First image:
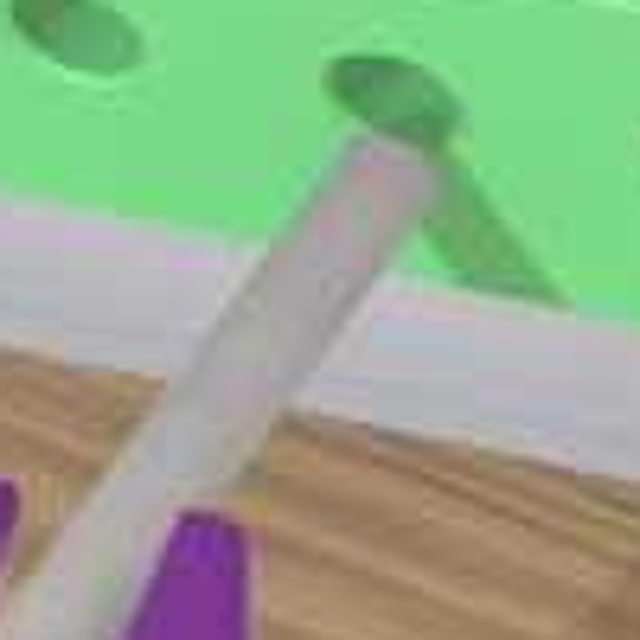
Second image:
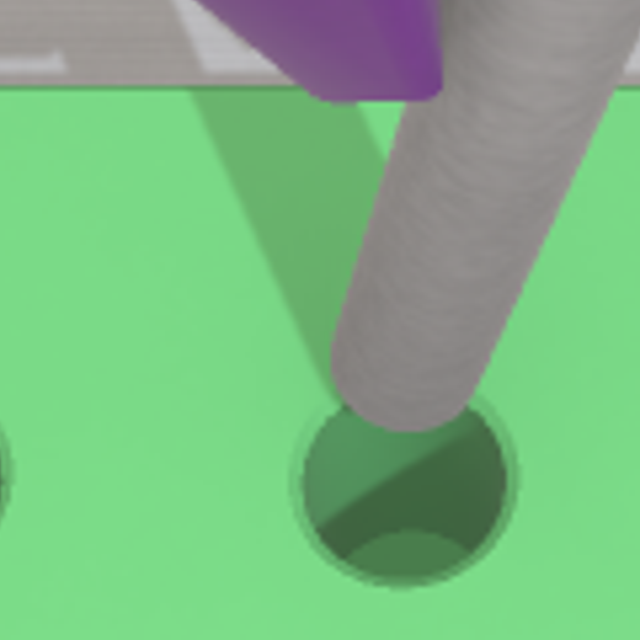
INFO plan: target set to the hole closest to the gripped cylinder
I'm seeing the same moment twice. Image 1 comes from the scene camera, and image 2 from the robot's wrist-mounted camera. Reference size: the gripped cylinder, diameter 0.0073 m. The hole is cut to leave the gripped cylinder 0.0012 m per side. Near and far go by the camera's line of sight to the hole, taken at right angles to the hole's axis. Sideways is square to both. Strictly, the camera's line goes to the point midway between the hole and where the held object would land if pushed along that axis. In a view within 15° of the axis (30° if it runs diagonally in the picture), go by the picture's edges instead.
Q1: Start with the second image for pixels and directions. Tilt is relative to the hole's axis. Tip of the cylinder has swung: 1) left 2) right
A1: 1
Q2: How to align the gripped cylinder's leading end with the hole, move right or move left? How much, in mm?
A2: 0 mm
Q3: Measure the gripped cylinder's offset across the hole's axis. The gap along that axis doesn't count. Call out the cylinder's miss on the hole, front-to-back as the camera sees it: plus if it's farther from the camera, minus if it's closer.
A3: +5 mm
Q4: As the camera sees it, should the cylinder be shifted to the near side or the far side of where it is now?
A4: the near side
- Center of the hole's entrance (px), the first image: [394, 104]
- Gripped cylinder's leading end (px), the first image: [392, 168]
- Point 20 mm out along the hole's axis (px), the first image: [282, 326]
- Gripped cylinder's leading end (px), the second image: [406, 359]
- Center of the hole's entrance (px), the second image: [404, 476]
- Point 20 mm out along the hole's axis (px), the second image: [397, 314]
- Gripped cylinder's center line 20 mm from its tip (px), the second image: [473, 182]
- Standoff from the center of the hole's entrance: 2 mm
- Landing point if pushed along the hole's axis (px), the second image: [406, 372]
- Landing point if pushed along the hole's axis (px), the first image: [402, 150]
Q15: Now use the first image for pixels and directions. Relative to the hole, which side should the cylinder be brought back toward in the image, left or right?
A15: Left
